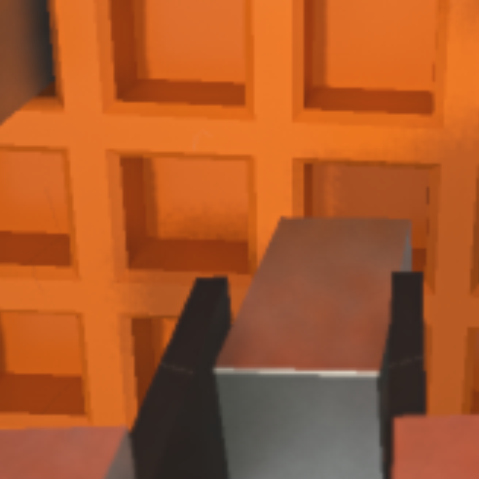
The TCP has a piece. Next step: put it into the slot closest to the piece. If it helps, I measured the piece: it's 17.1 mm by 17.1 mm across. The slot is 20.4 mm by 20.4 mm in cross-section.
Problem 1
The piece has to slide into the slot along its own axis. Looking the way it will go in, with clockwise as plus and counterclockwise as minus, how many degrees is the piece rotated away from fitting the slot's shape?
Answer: -4°
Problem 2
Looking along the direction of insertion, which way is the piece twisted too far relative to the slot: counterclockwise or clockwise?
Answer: counterclockwise
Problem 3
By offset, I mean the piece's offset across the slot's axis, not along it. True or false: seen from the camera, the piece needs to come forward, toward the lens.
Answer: False
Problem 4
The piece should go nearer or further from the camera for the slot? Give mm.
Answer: Further, 7.2 mm.
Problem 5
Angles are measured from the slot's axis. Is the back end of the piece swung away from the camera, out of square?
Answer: Yes
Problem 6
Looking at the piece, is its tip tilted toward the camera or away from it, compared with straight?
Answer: toward
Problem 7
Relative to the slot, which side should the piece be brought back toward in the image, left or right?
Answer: Right
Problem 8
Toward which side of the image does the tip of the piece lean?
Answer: Right
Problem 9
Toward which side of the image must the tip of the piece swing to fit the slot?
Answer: Left
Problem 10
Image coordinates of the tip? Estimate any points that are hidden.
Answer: (349, 273)
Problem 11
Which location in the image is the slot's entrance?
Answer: (365, 228)
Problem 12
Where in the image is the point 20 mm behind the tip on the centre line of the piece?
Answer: (324, 359)
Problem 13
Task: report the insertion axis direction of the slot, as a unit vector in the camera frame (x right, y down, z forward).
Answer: [-0.01, -0.37, 0.93]
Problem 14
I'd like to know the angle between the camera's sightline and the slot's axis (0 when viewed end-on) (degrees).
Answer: 25
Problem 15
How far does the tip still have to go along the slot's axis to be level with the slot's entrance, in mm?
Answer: 30.4 mm
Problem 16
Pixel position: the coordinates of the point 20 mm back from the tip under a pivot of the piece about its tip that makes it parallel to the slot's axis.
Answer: (335, 351)
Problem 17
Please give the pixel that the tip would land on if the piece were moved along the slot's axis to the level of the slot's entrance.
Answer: (363, 187)
